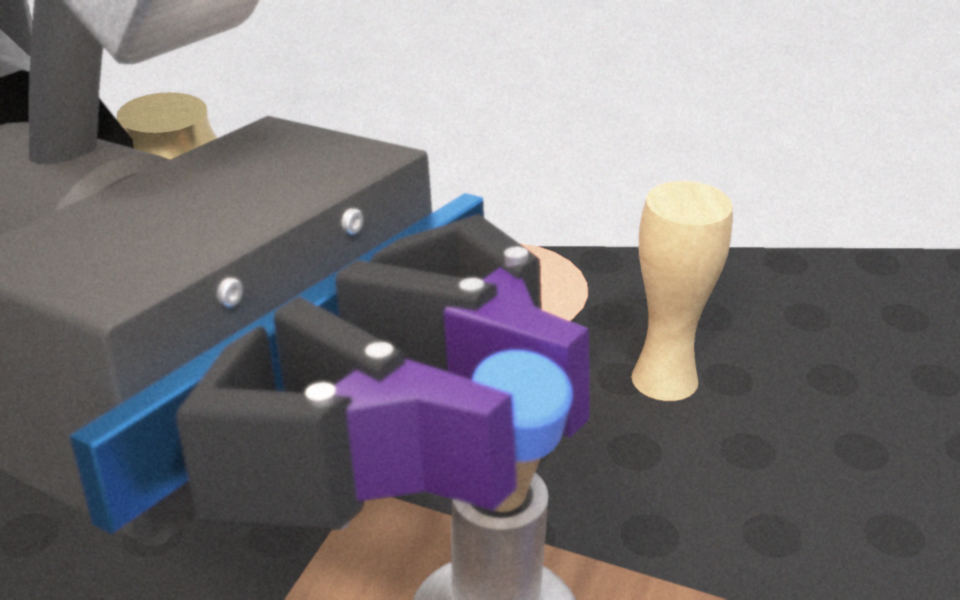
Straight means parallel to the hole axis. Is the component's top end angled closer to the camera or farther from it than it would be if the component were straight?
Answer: It's angled closer to the camera.
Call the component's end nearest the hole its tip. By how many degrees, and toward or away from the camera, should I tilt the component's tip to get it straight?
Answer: 9.7 degrees, toward the camera.
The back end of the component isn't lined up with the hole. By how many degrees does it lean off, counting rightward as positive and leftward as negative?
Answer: +6.1°
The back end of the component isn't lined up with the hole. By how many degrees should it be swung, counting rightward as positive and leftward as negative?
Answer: -6.1°
